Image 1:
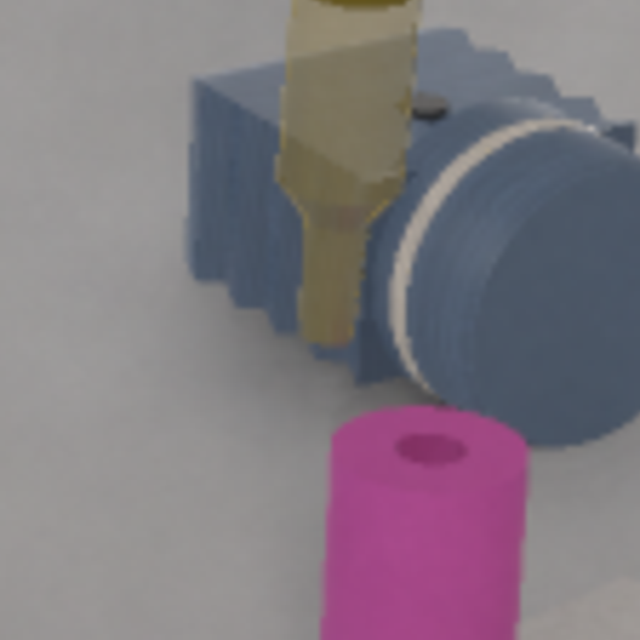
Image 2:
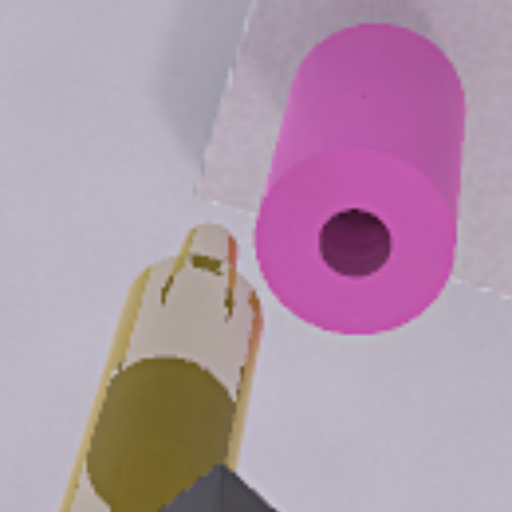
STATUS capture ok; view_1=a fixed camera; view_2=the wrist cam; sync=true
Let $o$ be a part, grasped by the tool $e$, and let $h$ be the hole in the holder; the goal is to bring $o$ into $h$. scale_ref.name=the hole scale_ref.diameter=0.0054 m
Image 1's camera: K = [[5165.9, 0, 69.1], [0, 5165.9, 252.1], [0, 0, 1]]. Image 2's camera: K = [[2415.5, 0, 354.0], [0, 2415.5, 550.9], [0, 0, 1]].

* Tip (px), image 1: [326, 335]
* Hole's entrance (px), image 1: [430, 449]
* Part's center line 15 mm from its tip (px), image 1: [342, 149]
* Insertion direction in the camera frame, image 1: [-0.03, 0.92, 0.40]
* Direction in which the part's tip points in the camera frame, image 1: [-0.06, 0.92, 0.39]
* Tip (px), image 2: [210, 249]
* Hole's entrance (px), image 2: [354, 243]
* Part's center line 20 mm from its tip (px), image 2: [181, 367]
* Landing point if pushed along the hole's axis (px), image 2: [220, 216]
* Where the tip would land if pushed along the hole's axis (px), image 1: [322, 409]
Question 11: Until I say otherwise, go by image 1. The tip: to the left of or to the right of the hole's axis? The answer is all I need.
Left
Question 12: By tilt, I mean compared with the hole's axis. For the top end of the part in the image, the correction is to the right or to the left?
left
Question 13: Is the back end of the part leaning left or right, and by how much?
Right, 2°
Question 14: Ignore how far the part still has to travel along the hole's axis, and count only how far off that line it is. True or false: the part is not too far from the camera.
False
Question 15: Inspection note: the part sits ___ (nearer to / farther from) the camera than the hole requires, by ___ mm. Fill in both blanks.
Farther from, 6 mm
